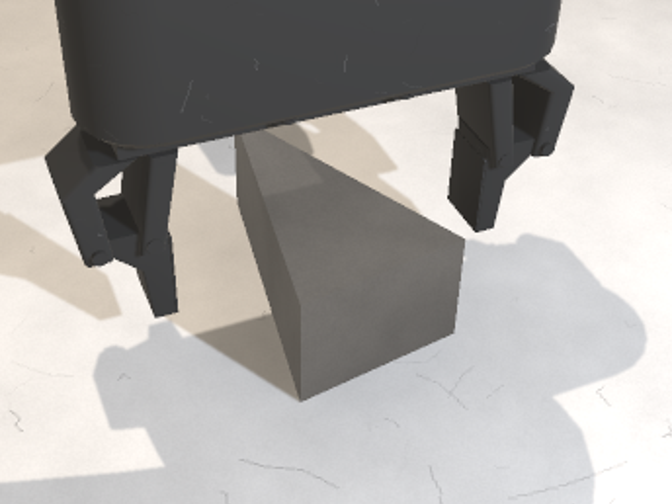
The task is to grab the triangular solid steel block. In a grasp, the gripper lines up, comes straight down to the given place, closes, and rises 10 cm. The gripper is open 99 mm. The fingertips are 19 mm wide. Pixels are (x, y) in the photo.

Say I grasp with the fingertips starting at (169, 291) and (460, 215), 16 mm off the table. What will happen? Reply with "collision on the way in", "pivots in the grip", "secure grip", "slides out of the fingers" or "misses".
secure grip
